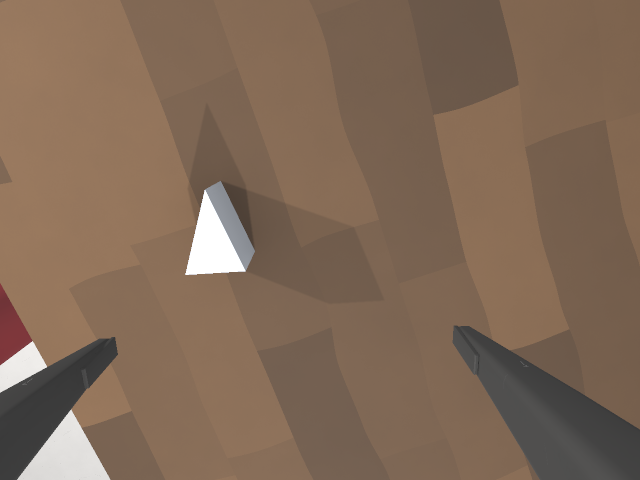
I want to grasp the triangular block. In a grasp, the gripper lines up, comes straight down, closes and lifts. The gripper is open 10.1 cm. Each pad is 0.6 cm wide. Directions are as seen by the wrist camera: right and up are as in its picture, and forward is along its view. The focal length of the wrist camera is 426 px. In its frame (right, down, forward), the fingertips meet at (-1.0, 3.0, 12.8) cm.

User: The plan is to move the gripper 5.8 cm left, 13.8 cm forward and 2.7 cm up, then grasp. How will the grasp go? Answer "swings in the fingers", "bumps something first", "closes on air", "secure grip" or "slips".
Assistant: secure grip

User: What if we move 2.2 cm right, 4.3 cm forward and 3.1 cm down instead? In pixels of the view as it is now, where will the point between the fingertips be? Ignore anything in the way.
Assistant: (349, 391)

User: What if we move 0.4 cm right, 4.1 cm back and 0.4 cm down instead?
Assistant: (289, 405)
